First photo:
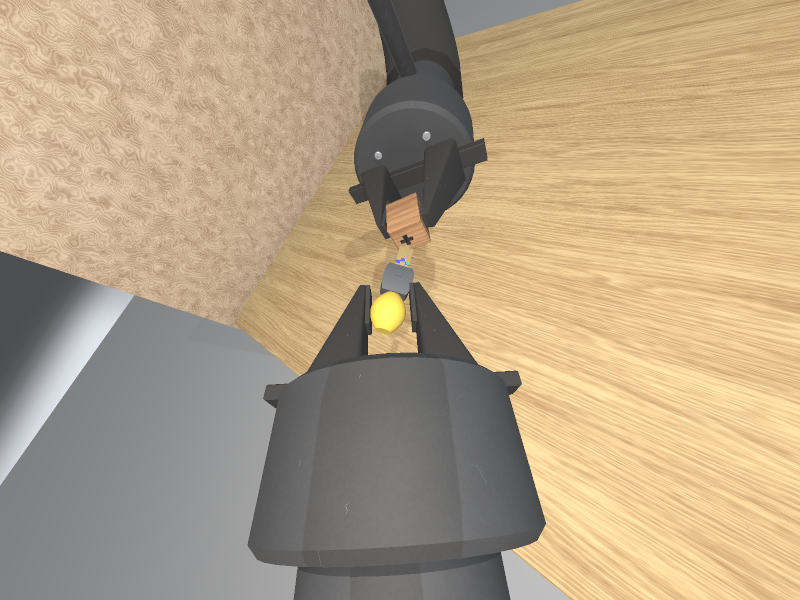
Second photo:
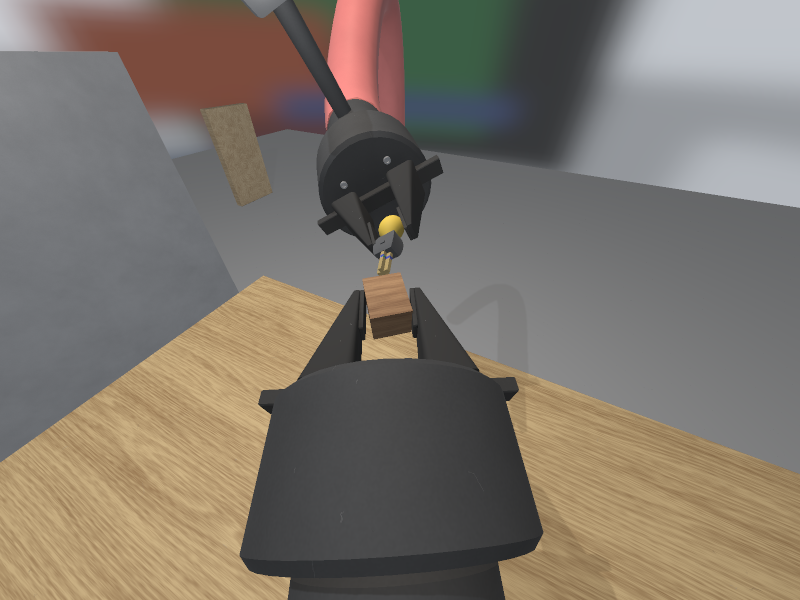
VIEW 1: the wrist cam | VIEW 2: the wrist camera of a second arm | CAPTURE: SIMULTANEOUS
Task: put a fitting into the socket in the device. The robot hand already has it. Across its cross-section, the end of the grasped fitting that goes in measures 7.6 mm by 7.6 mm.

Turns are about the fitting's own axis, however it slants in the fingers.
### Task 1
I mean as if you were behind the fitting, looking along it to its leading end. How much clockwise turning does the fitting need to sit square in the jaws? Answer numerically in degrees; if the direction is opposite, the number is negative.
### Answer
-9.5

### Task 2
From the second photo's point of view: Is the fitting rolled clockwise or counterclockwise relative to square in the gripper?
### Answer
counterclockwise
